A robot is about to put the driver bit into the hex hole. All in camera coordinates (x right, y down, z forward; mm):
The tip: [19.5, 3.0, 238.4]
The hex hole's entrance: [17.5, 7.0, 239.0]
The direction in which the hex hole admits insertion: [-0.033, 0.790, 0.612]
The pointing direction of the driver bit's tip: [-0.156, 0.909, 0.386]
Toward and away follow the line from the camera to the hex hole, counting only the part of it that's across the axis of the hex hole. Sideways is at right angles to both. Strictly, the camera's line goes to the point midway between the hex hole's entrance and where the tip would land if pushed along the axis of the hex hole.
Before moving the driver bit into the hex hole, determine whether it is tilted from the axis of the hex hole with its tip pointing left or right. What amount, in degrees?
5° left
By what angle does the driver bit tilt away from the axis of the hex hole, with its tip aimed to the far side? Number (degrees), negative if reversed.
-15
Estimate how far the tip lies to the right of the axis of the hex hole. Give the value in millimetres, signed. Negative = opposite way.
1.6
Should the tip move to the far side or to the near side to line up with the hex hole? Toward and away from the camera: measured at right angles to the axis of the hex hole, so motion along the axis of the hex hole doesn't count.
Near side
